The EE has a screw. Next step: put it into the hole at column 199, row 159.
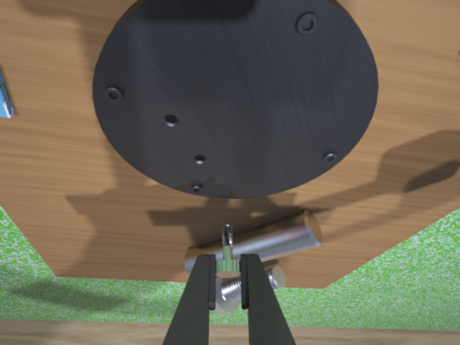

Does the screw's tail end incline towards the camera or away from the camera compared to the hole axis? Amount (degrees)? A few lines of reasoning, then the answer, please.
If it were straight, the screw would be seen about 64° from end-on
It's seen about 66° from end-on
Its tail end leans 66 - 64 = 2° away from the camera, so its tip points towards the camera
So: Away, 2°

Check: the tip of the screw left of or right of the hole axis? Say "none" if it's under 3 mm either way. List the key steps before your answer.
Tip at x=227, y=226, hole at x=199, y=159
Gap along the axis ≈ 36.2 mm
Pushed straight in, it lands at x=226, y=158
Its miss has a component of 26.9 px right
Scale that way ≈ 2.09 px/mm
Offset = 26.9 / 2.09 = 12.9 mm
So: Right

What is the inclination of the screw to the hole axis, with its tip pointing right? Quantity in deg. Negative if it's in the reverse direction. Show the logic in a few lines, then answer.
Tip at x=227, y=226
10 mm back along its center line: x=227, y=250
If it were straight, that would be at x=227, y=250
The difference has a component of 0.4 px right
At about 2.6 px/mm, that's 0.4 / 2.6 = 0.2 mm
Its tail end leans asin(0.2 / 10) = 1° that way, so its tip points left
So: -1
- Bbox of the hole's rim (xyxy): [194, 156, 205, 162]
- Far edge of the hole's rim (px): x=200, y=162
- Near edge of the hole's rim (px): x=199, y=156
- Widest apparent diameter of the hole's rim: 10 px
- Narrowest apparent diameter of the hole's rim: 6 px
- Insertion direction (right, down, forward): [-0.02, -0.80, 0.60]
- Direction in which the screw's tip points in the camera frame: [-0.04, -0.82, 0.57]
